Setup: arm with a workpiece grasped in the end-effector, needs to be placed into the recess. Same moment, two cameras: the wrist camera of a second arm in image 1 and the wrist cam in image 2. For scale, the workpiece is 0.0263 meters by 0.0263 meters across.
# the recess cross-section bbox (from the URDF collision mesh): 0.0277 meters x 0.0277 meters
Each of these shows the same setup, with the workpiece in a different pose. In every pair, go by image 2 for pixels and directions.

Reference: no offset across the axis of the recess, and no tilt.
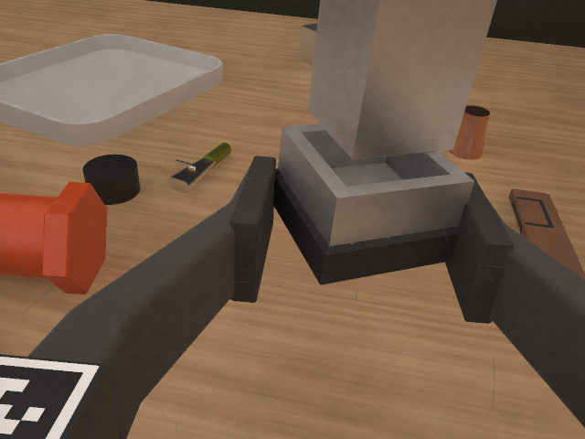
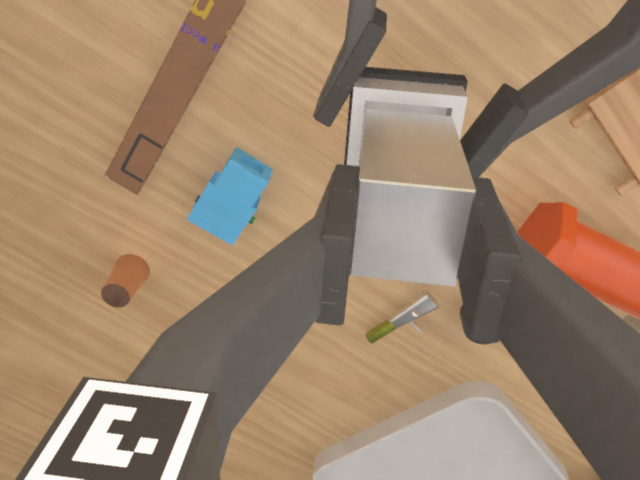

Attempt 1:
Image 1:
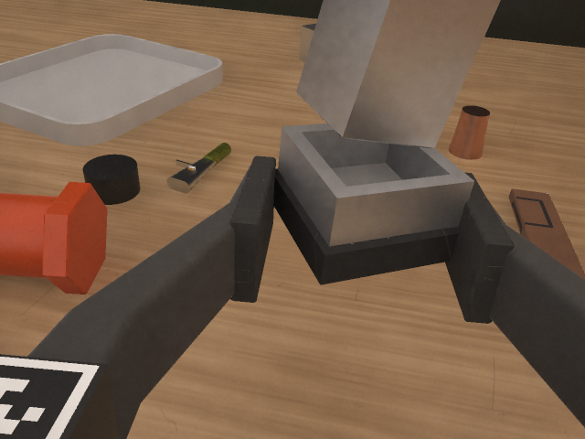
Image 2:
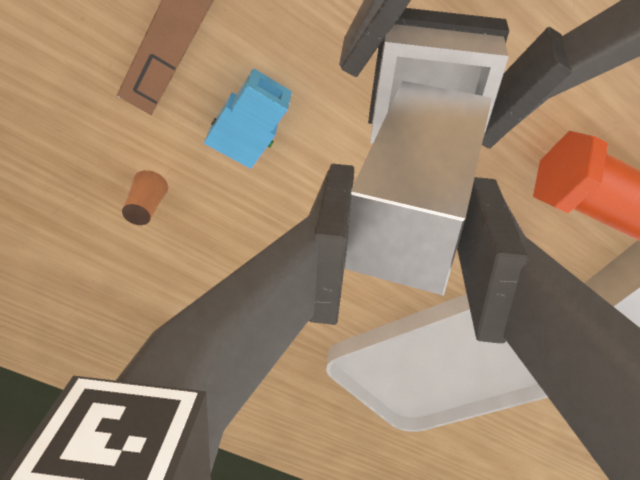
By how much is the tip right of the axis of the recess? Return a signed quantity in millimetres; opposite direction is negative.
1.0

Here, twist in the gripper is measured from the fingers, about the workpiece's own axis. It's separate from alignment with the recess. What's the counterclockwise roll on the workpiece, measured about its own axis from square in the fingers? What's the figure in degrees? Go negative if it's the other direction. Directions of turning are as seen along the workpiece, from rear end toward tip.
0

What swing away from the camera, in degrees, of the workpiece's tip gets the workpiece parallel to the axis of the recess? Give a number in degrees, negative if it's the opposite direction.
-2

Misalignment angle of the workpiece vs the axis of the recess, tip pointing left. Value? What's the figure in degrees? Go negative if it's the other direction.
-11

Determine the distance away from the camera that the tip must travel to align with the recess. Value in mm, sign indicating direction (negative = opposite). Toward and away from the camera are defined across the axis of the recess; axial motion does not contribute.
-4.3

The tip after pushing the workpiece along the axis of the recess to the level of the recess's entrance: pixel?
[438, 114]

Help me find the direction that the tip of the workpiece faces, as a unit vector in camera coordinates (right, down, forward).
[0.32, -0.65, 0.69]

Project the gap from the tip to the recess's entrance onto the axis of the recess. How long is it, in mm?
6.8 mm

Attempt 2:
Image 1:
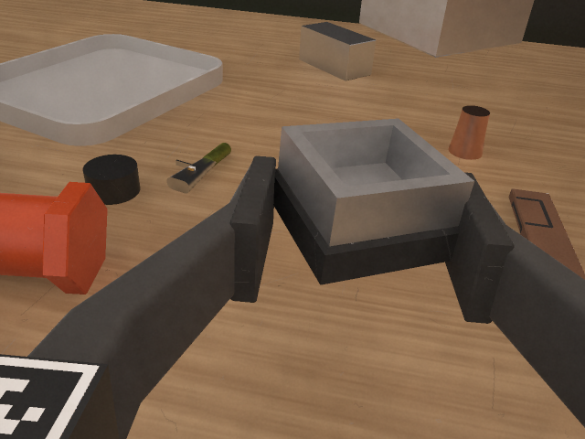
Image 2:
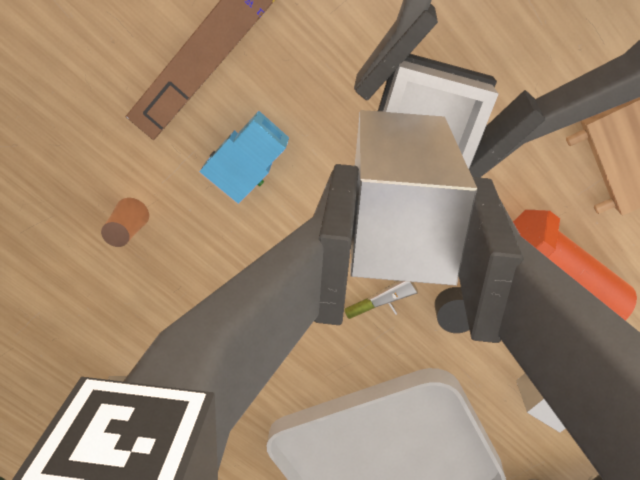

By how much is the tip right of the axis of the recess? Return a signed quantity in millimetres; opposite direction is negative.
-13.0

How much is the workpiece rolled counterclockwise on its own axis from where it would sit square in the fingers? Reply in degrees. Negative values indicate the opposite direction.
0

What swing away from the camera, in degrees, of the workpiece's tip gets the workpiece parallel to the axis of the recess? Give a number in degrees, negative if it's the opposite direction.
1

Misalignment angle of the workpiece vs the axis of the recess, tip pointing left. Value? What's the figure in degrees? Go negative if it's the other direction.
2

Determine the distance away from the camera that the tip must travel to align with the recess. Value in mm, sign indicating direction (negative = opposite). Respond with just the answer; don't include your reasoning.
3.2

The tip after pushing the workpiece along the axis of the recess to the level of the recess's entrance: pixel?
[395, 126]

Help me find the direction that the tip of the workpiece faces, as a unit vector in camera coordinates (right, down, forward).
[0.06, -0.47, 0.88]

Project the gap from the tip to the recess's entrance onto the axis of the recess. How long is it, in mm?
28.1 mm

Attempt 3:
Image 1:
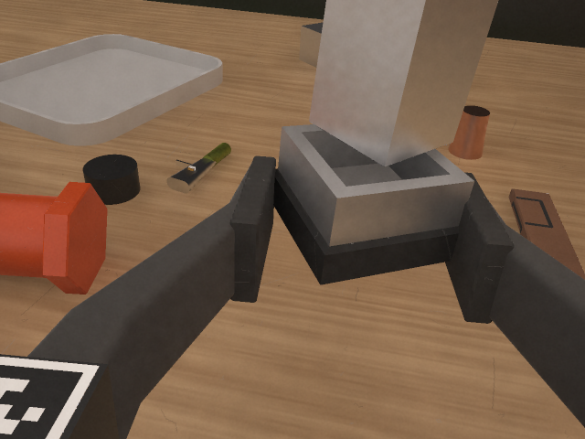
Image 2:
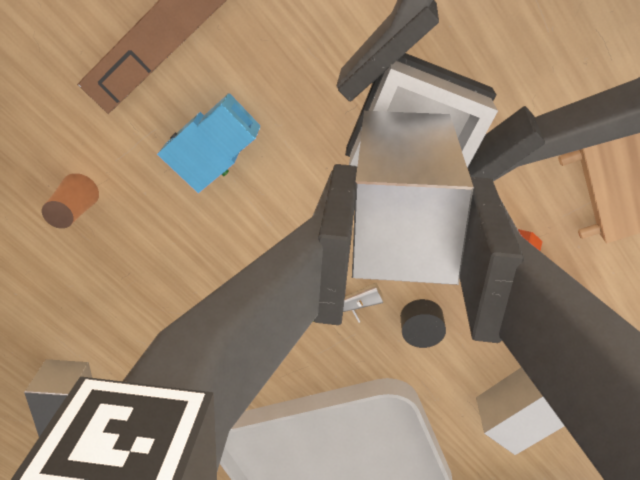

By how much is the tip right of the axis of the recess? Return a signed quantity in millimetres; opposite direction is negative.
-5.7

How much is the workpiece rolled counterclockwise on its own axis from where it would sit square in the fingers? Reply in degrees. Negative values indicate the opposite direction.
3

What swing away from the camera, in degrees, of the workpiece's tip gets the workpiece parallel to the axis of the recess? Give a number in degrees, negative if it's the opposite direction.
-1

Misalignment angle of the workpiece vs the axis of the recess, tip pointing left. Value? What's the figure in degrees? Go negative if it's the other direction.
0

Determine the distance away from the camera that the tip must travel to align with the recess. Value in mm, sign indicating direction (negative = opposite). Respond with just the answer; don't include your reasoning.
-1.7

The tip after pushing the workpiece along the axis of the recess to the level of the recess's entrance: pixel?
[403, 148]

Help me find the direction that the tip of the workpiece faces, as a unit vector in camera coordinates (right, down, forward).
[0.10, -0.47, 0.88]

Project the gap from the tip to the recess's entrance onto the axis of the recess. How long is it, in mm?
2.8 mm
